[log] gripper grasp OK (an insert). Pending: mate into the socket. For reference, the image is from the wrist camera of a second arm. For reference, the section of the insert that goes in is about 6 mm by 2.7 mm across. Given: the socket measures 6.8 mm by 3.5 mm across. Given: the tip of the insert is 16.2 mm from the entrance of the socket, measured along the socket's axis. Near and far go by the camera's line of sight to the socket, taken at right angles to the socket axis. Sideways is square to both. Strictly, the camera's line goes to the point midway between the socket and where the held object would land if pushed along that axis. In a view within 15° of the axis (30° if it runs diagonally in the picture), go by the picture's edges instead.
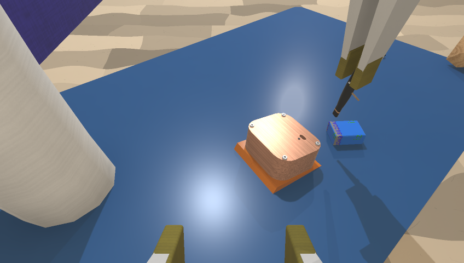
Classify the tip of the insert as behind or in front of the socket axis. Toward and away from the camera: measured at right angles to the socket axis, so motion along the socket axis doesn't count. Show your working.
Leading end at [334, 115], socket at [302, 137]
Gap along the axis ≈ 16.2 mm
Pushed straight in, it lands at [328, 129]
Its miss has a component of 16.3 px away from the viewer
Scale that way ≈ 0.66 px/mm
Offset = 16.3 / 0.66 = 24.7 mm
Answer: behind
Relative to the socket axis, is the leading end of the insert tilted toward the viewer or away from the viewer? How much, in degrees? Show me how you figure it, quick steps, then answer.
Leading end at [334, 115]
30 mm back along its center line: [348, 89]
If it were straight, that would be at [347, 85]
The difference has a component of 3.1 px toward the viewer
At about 0.56 px/mm, that's 3.1 / 0.56 = 5.5 mm
Its rear end leans asin(5.5 / 30) = 11° that way, so its leading end points away from the viewer
Answer: 11° away
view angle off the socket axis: 53°
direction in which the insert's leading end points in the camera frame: [-0.09, 0.63, 0.77]
